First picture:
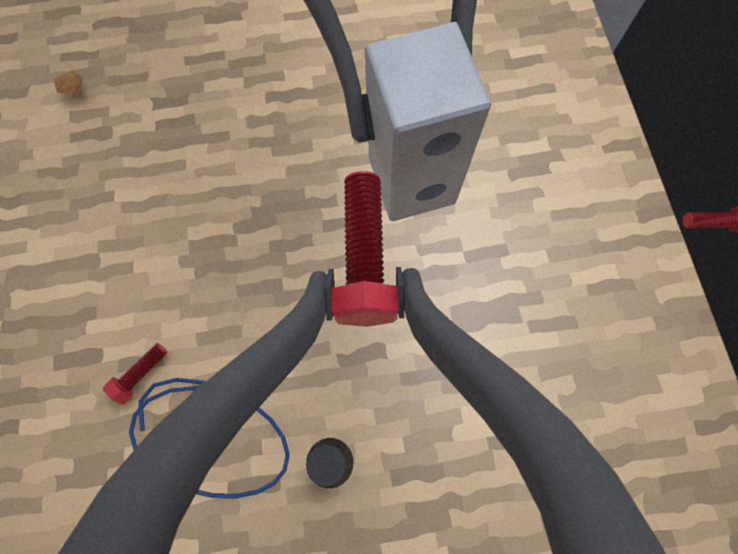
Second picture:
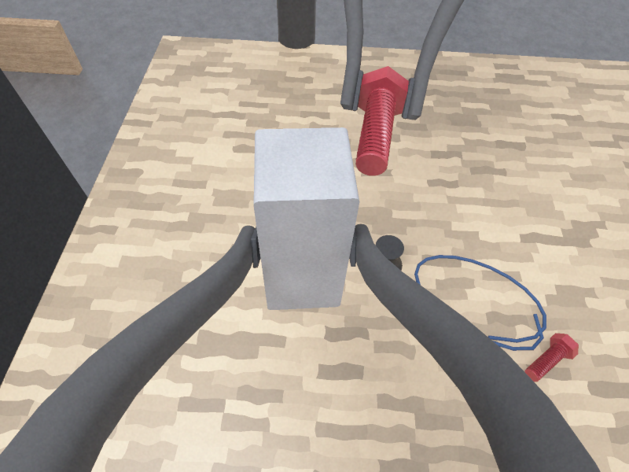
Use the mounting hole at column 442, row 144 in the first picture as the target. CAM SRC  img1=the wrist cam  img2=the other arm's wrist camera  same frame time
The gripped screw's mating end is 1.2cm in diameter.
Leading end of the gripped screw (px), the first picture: (362, 179)
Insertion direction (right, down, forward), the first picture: [-0.28, -0.92, 0.27]
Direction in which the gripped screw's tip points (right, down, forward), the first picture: [-0.03, -0.95, 0.31]
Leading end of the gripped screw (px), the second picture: (371, 165)
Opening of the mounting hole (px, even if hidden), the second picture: (297, 160)
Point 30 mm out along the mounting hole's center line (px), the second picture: (294, 105)
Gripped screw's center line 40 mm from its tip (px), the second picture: (382, 95)
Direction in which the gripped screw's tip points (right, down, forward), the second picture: [-0.19, 0.82, -0.54]
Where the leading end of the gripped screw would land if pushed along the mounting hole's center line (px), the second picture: (371, 168)
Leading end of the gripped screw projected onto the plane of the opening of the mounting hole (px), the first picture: (361, 175)
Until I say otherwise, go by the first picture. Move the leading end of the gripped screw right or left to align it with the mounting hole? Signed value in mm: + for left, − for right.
-27.2
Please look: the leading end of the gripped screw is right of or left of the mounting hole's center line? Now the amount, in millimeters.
Left, 27.2 mm
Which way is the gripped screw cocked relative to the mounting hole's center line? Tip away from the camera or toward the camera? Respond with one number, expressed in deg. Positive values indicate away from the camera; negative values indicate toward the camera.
5.1
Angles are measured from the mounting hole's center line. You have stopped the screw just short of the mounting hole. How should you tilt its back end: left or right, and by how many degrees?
Right, 14.2°
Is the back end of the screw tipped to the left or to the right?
left
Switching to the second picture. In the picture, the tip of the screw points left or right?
left
